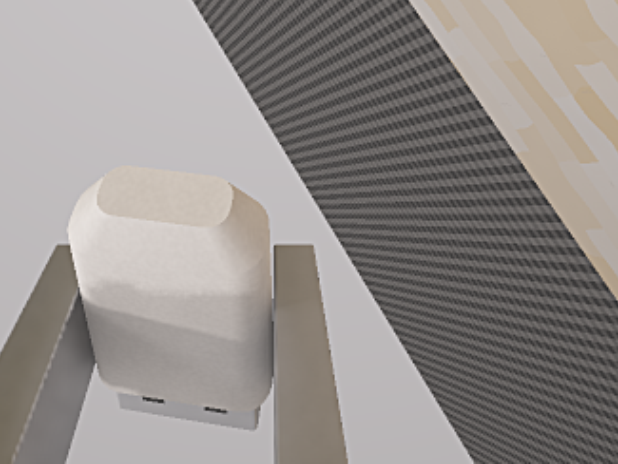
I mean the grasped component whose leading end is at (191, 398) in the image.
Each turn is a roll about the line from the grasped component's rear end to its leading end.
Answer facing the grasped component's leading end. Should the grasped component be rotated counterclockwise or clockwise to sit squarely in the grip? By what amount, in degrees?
9 degrees clockwise
